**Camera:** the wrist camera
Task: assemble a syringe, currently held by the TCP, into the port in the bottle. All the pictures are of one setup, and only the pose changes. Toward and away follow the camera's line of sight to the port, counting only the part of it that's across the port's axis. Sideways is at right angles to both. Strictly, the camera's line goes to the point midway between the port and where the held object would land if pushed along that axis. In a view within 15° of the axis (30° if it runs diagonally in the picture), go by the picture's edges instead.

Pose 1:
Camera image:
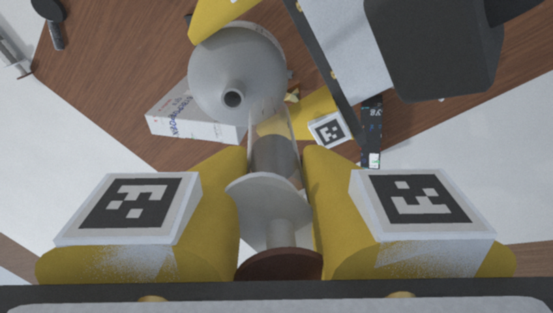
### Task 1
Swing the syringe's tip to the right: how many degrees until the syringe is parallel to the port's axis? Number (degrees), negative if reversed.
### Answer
2.9
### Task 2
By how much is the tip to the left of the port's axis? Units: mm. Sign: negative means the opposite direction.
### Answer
-16.0
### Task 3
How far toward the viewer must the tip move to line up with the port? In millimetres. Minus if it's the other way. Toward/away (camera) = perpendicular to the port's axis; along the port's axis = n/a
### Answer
-4.0
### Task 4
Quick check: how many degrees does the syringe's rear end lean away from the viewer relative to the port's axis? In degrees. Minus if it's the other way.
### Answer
0.3

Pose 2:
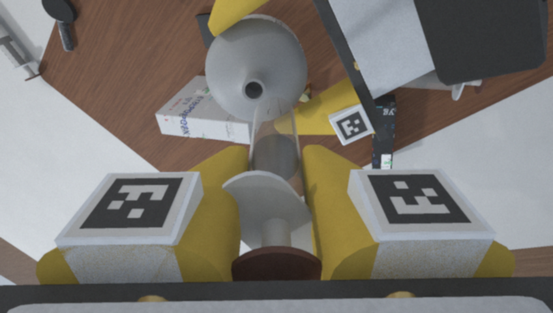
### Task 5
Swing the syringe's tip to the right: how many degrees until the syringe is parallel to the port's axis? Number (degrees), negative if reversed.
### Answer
0.3
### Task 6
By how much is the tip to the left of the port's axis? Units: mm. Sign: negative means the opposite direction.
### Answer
-9.7
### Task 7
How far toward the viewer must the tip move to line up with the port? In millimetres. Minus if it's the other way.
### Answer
3.6
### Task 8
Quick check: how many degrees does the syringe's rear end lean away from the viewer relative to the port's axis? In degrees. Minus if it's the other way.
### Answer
2.0

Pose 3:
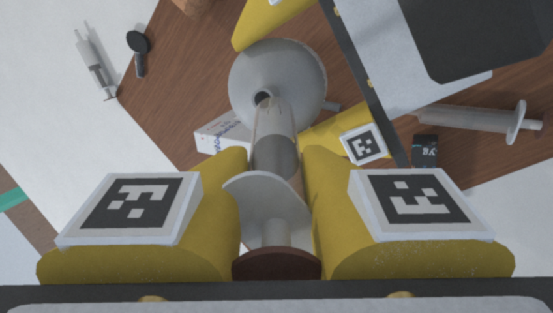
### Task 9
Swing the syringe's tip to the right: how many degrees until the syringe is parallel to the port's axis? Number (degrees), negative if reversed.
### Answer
12.5
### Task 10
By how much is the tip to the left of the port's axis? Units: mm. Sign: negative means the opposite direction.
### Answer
-5.7
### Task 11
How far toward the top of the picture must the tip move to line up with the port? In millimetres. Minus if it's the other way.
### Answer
0.2
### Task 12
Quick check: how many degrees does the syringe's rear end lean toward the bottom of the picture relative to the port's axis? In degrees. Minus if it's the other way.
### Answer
11.2

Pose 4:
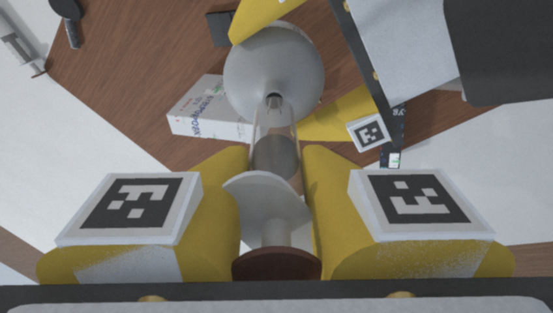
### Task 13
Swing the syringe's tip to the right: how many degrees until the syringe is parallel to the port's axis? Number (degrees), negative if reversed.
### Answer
0.0
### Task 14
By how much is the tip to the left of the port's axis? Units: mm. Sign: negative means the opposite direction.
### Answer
0.0
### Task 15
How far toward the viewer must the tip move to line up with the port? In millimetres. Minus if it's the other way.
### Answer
0.0
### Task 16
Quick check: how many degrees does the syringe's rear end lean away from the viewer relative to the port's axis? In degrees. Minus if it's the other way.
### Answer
0.0

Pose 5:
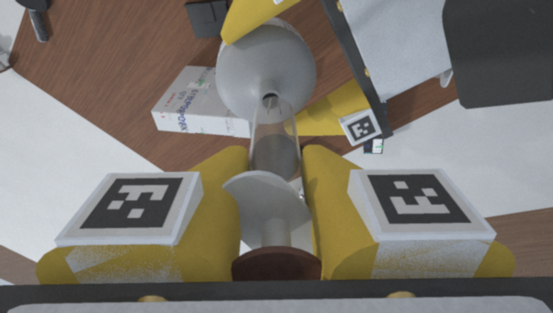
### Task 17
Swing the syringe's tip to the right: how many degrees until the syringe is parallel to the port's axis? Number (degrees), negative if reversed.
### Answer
-4.4
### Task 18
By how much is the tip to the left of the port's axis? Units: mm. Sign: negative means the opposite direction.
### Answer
-1.6
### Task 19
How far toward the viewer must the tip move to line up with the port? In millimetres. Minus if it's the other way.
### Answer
-0.5
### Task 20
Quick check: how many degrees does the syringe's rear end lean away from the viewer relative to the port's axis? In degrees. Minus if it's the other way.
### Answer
-4.1

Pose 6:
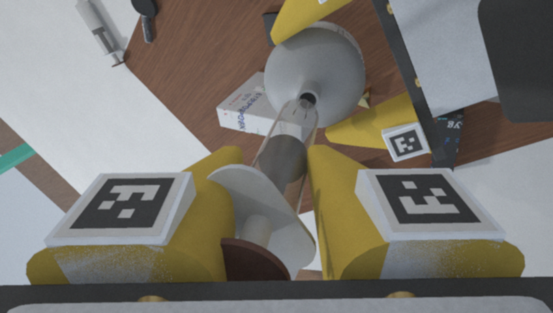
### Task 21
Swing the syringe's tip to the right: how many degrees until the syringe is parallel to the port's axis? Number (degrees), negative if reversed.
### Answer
-0.8
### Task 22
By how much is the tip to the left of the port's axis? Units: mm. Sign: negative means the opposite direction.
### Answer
1.3
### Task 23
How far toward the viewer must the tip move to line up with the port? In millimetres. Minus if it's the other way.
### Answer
0.6
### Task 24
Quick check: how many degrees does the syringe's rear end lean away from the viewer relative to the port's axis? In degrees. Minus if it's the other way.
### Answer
-0.5

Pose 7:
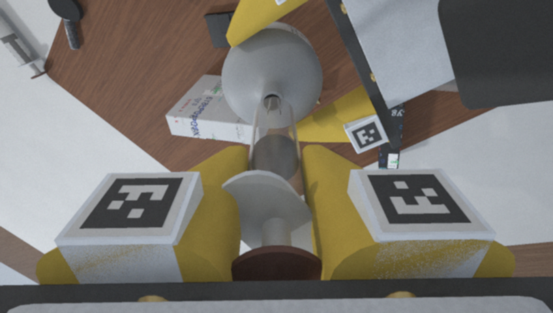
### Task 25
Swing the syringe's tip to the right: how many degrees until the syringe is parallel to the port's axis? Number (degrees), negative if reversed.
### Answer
0.1
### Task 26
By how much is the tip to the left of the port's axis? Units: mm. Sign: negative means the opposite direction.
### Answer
-0.9
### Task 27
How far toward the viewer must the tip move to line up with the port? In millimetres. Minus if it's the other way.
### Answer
-0.7
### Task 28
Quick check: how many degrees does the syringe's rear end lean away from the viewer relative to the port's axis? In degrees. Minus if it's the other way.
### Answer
-0.2

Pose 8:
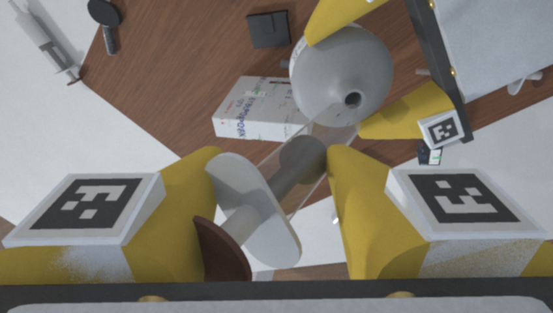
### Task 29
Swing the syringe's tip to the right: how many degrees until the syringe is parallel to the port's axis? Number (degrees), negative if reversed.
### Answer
-24.6
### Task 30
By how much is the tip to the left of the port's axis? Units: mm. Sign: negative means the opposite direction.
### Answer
2.2
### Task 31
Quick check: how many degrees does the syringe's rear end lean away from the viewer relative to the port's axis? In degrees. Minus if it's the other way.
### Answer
-20.1
